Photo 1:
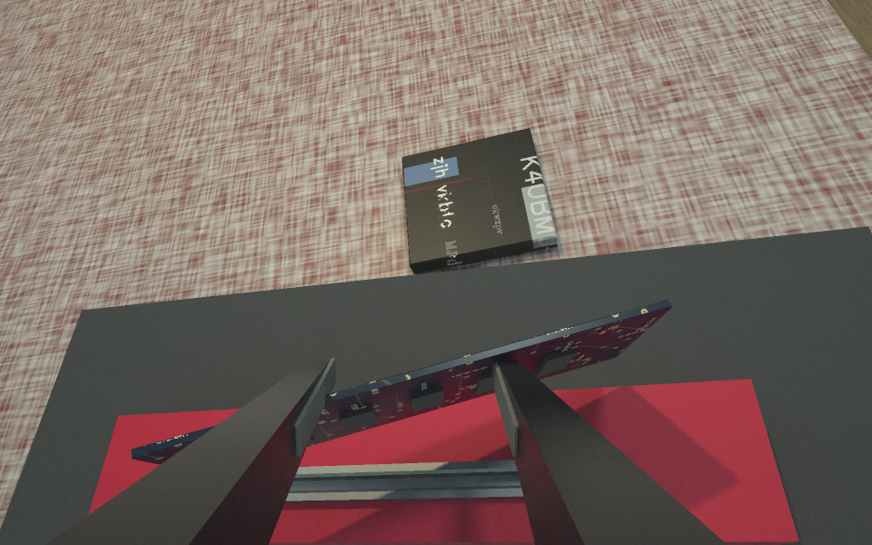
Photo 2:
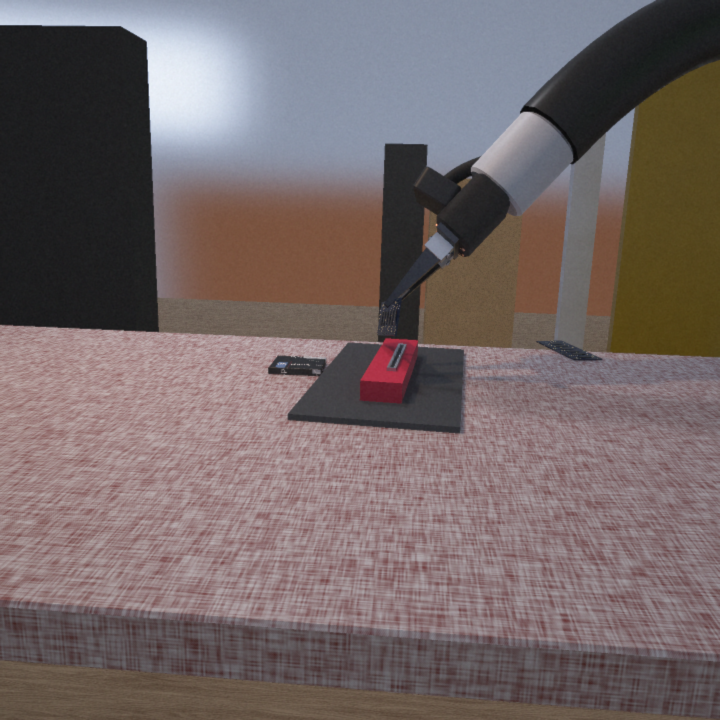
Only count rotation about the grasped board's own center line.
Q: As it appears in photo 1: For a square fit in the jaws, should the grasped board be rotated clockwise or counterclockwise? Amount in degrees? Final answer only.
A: clockwise, 16°
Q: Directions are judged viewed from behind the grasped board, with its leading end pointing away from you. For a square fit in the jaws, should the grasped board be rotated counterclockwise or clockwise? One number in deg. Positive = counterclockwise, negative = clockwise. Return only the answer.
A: -16
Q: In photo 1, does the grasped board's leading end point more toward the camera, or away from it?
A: away
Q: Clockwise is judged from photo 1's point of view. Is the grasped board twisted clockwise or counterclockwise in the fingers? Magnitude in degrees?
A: counterclockwise, 16°
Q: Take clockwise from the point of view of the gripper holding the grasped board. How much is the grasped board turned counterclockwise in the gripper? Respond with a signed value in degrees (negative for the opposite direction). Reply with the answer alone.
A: +16
